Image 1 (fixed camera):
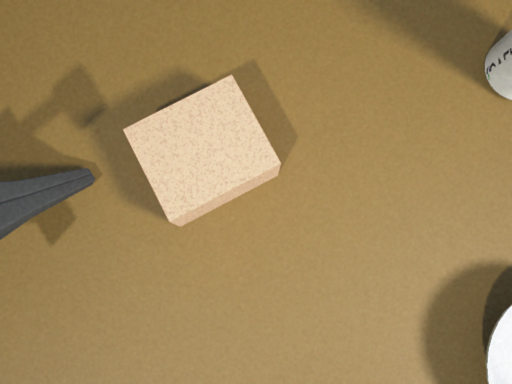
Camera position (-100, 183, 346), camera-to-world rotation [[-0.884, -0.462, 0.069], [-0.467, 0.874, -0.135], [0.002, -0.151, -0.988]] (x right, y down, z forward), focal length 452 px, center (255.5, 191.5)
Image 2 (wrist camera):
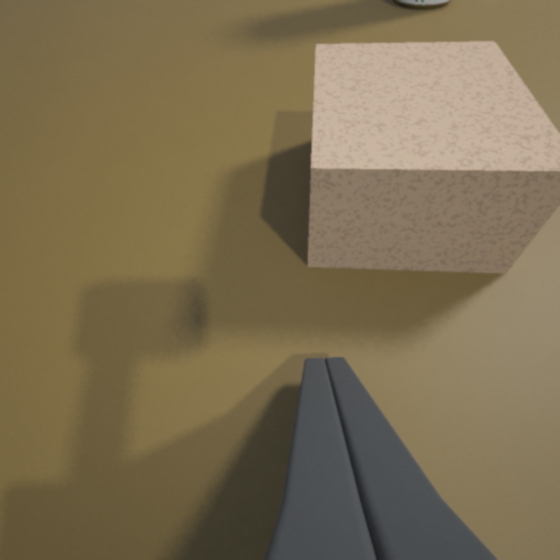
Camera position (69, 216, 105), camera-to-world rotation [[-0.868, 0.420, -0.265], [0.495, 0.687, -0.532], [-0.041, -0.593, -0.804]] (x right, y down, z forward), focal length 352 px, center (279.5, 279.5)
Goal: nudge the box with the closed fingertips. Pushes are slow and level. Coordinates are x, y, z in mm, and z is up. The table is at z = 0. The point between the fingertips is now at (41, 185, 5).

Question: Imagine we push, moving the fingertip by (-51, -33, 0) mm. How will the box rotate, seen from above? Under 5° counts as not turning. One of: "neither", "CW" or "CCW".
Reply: neither
